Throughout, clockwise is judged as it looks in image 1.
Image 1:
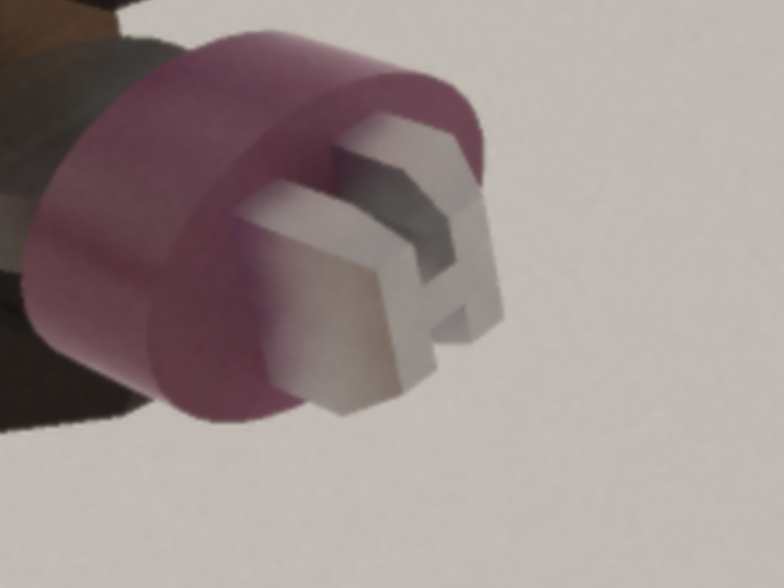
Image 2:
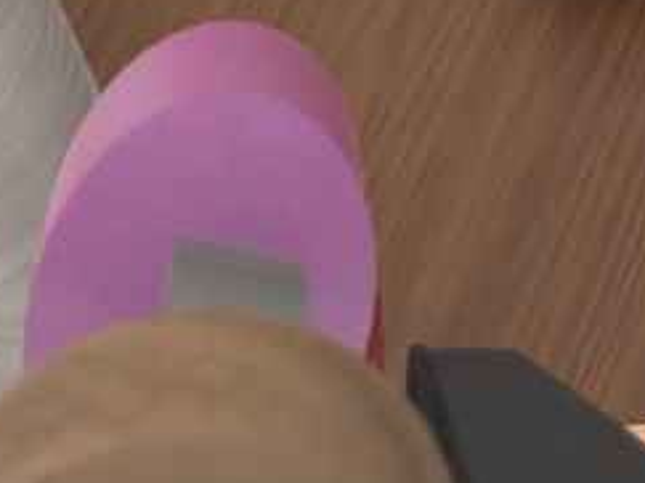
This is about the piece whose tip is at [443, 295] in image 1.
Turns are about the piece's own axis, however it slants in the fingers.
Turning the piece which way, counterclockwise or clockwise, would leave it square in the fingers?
Clockwise
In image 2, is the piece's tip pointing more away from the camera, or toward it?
Away
